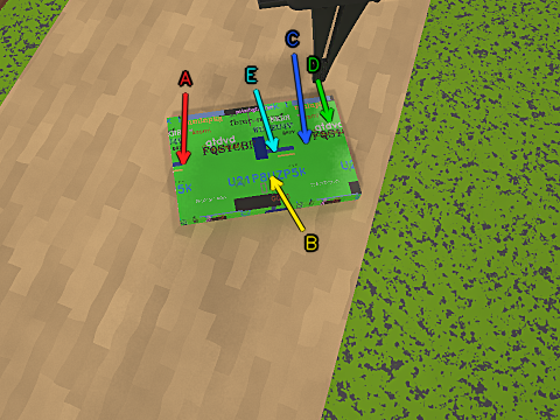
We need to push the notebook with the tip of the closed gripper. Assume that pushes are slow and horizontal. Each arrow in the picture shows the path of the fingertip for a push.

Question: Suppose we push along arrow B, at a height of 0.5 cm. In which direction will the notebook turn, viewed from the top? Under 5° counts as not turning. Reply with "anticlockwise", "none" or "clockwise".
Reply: none
